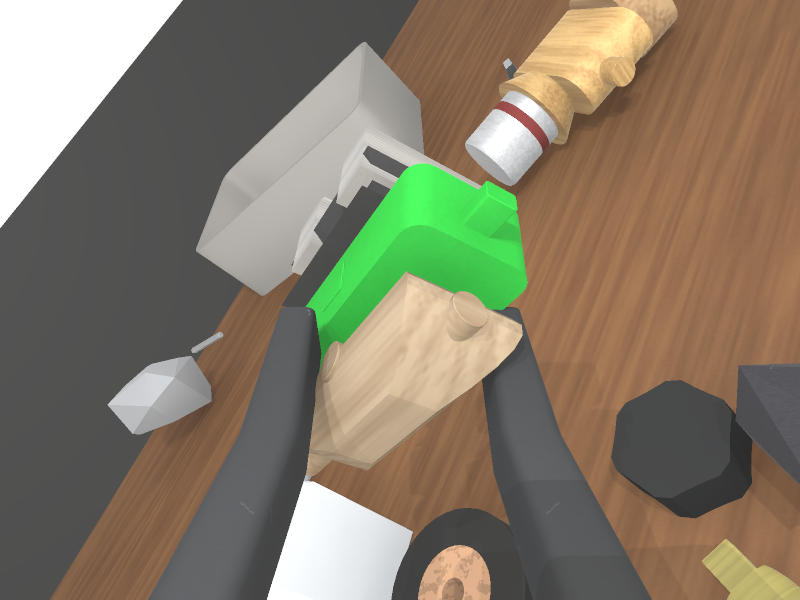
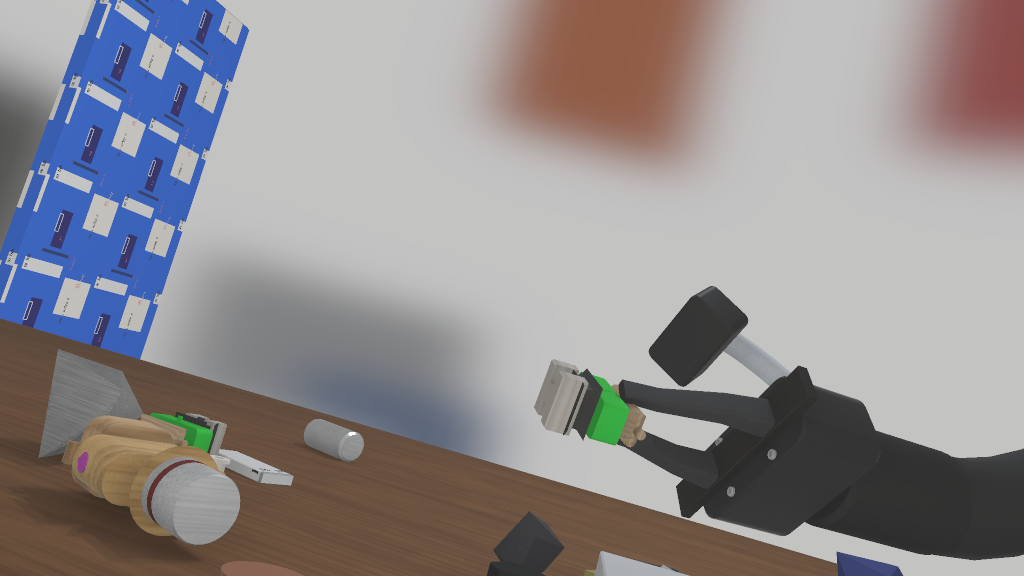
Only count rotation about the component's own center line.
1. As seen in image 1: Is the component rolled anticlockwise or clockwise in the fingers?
clockwise
